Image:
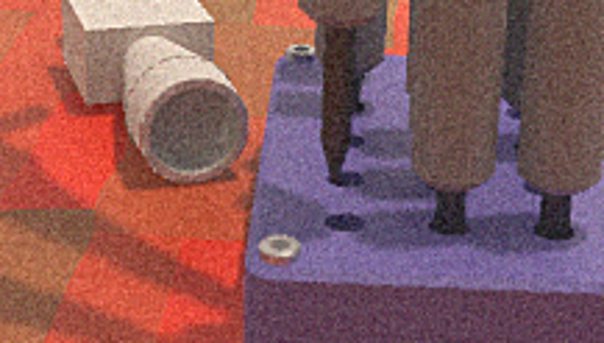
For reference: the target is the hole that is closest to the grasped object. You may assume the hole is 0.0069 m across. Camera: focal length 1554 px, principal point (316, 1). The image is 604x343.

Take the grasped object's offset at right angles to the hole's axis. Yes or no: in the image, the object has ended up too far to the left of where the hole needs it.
Yes

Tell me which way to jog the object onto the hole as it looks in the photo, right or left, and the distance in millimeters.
Right, 2.0 millimeters
